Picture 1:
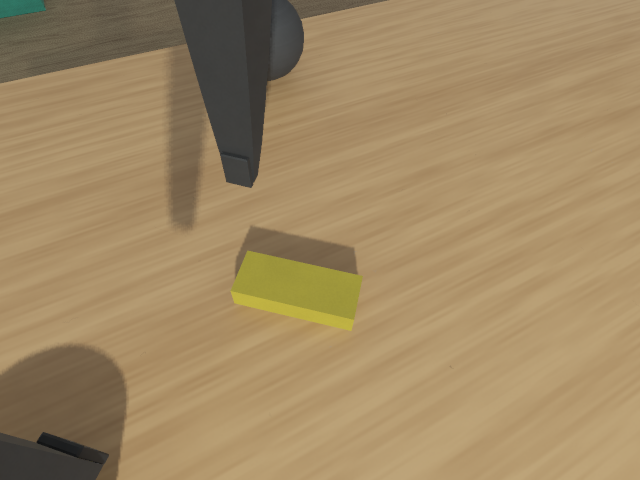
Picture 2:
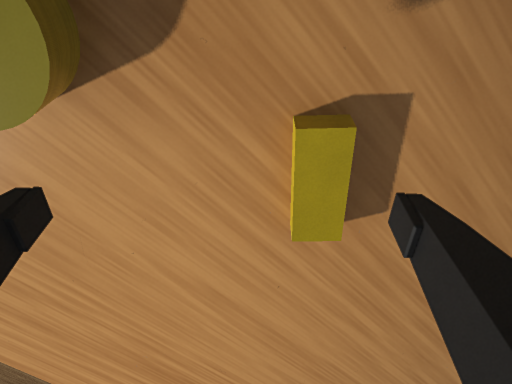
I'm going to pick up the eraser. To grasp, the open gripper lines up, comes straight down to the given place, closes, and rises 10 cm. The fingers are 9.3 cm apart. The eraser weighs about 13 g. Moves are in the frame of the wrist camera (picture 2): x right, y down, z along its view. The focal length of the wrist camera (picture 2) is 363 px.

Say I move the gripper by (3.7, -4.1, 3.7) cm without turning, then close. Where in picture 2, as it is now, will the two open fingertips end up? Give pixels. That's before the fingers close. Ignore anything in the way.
(203, 90) and (452, 94)

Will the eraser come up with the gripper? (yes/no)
no

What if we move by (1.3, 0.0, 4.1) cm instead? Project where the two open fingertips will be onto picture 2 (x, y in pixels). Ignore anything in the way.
(143, 198) and (384, 202)

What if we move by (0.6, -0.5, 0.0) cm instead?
(72, 182) and (415, 188)

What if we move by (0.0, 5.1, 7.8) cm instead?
(140, 303) and (331, 306)

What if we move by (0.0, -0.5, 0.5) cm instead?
(58, 183) and (384, 188)

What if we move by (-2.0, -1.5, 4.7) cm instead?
(65, 162) and (296, 165)

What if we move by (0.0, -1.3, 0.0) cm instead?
(48, 152) and (391, 157)

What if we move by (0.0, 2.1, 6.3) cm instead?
(129, 245) and (338, 248)
